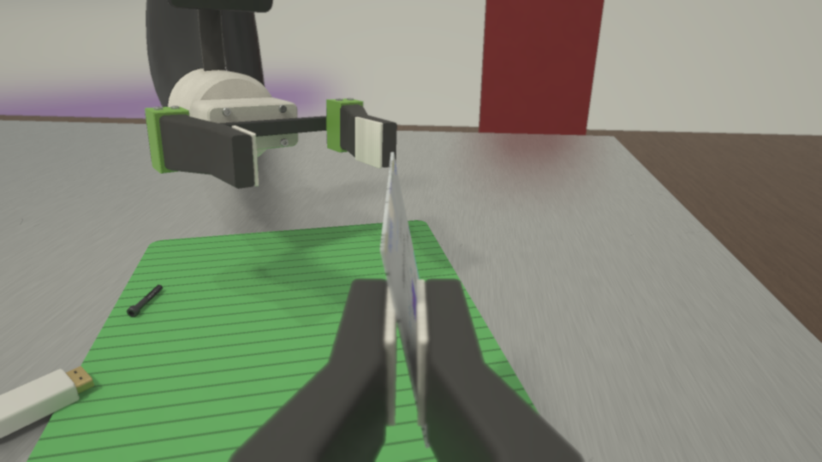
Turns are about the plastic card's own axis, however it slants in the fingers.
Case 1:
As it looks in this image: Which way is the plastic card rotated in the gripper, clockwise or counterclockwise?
Counterclockwise
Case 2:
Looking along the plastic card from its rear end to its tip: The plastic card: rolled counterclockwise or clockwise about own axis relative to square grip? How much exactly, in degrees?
Counterclockwise, 11°
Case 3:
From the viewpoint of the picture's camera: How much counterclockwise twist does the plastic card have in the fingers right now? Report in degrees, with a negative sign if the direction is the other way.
+11
